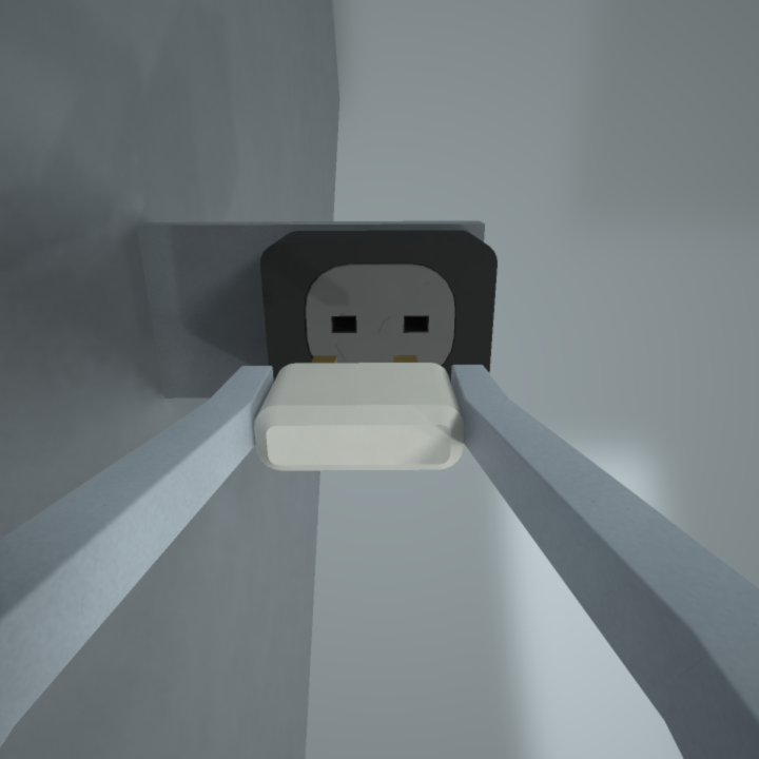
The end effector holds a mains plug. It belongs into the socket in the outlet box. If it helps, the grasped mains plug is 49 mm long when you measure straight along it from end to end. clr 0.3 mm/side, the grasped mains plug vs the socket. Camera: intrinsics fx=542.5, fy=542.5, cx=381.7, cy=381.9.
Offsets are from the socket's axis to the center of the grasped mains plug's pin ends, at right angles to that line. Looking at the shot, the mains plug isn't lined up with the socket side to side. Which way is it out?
Left
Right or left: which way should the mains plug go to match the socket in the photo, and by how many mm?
Right, 3.8 mm
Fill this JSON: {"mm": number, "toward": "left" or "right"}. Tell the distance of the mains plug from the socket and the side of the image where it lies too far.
{"mm": 3.8, "toward": "left"}
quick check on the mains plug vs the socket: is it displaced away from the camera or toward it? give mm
away from the camera, 6.0 mm
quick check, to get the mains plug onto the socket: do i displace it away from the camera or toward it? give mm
toward the camera, 6.0 mm
